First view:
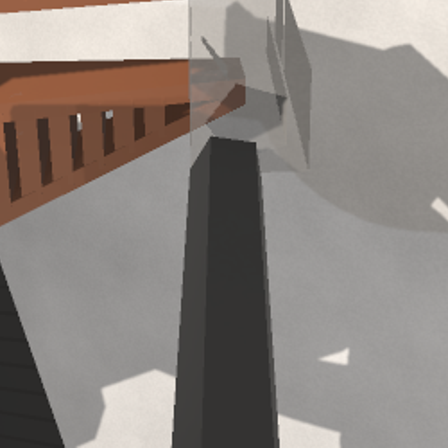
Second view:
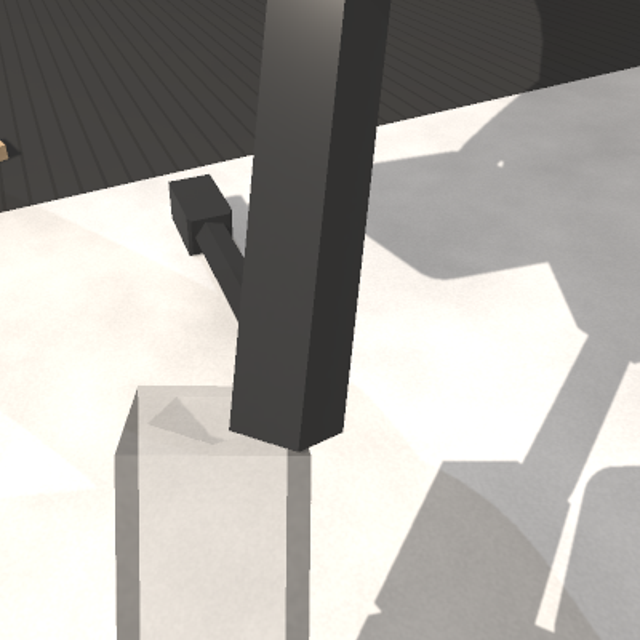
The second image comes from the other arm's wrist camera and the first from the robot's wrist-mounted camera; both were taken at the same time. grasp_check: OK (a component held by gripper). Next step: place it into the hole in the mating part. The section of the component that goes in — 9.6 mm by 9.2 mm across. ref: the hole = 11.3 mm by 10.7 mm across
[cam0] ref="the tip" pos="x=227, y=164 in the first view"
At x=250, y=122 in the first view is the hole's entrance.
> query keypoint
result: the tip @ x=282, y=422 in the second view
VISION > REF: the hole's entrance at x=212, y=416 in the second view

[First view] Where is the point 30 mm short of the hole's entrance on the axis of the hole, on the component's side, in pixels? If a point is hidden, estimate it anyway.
x=276, y=304

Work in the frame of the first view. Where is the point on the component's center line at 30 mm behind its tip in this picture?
x=229, y=383

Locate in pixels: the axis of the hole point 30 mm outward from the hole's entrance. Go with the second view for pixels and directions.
x=212, y=74

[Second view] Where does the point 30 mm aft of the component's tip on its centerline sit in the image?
x=317, y=60

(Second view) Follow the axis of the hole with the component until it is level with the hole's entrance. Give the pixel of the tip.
x=282, y=429

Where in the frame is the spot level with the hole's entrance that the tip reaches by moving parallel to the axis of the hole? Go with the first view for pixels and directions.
x=227, y=162

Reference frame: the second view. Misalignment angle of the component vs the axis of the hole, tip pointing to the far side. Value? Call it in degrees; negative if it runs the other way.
2

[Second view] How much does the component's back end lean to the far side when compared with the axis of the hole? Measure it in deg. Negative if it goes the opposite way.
-2

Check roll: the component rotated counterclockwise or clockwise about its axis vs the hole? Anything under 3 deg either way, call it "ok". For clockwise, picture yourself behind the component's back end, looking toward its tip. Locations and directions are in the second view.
Counterclockwise

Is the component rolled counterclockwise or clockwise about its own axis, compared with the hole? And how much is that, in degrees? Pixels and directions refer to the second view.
Counterclockwise, 8 deg

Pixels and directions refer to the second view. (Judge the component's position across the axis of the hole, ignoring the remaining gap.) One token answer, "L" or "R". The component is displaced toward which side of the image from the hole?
R

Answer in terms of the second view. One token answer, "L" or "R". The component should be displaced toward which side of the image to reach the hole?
L

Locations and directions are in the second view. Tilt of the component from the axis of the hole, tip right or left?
Left

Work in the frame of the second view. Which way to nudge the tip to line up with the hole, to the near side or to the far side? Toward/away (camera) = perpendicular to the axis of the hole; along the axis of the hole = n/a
Far side
